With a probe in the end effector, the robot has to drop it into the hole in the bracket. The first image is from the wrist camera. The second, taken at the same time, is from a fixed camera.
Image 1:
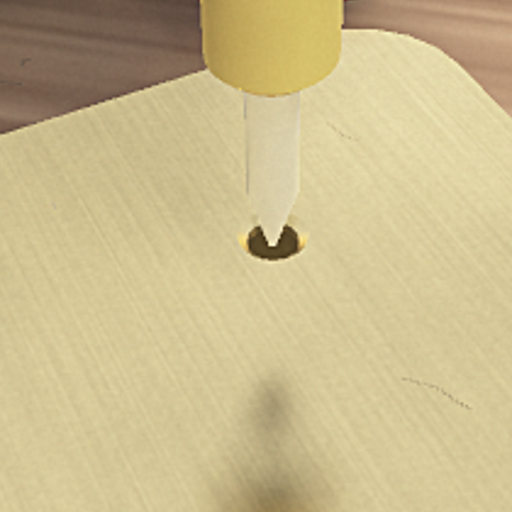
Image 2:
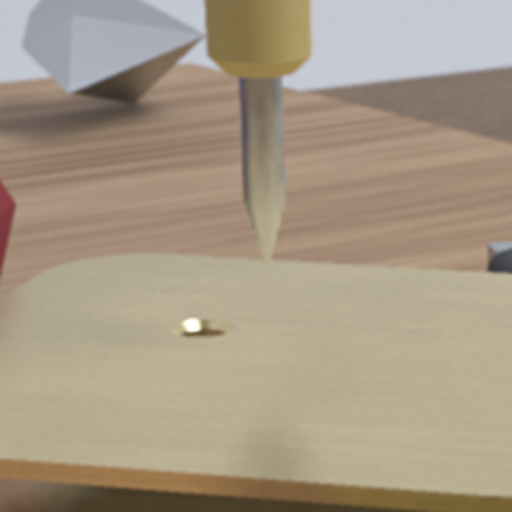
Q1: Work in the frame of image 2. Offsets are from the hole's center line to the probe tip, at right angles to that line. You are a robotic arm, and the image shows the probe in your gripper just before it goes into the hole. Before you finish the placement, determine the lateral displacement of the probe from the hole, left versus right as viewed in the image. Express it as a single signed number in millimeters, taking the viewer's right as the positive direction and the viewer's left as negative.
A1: +8.1 mm
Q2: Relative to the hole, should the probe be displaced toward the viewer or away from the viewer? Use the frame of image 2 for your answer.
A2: Away from the viewer
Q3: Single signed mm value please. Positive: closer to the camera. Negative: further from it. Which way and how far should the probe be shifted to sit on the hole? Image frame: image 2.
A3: -8.2
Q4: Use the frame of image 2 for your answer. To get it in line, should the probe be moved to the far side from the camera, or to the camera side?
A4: To the far side from the camera, 8.2 mm.
